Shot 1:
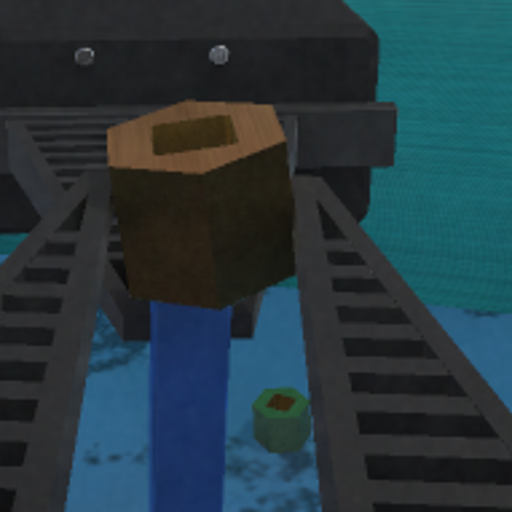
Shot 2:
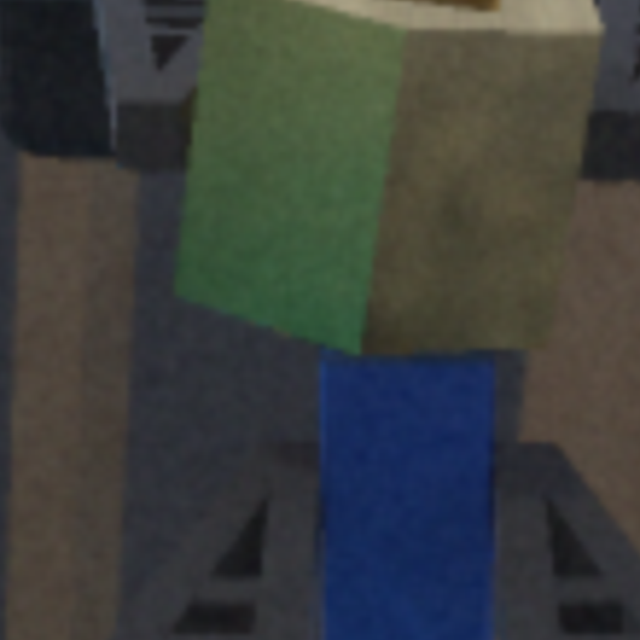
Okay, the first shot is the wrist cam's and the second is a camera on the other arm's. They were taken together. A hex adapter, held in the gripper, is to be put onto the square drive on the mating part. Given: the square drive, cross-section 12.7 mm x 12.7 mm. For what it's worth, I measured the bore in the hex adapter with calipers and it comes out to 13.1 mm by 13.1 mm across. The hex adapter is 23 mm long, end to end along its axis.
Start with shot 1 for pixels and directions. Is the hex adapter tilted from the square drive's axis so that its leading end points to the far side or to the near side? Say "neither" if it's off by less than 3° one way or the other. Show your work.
Leading end at (210, 264)
20 mm back along its center line: (195, 153)
If it were straight, that would be at (214, 153)
The difference has a component of 1.1 px to the far side
At about 2.61 px/mm, that's 1.1 / 2.61 = 0.4 mm
Its tail end leans asin(0.4 / 20) = 1° that way, so its leading end points to the near side
=> neither

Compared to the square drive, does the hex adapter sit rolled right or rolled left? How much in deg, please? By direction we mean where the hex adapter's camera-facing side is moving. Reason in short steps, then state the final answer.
Across its leading end, its midline runs from (129, 276) to (292, 252)
Matched to the square drive, that would run from (129, 276) to (291, 251)
So it's rolled about 1° left
=> 1° left

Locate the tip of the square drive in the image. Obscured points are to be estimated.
(190, 277)

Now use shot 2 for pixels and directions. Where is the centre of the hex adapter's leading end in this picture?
(363, 290)

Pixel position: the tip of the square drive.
(406, 338)

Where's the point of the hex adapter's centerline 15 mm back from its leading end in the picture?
(391, 94)

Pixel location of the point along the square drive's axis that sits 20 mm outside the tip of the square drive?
(406, 70)

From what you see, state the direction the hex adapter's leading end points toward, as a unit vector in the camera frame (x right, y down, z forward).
[-0.14, 0.92, 0.36]

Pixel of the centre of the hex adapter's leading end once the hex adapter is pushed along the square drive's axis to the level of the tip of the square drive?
(363, 333)

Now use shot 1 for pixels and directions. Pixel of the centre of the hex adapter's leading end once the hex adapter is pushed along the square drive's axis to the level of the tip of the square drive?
(210, 281)

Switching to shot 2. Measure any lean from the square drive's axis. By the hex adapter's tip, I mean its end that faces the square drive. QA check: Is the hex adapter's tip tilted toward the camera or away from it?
The tip is tilted 2° away from the camera.

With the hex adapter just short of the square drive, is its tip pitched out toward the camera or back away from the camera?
Back away from the camera
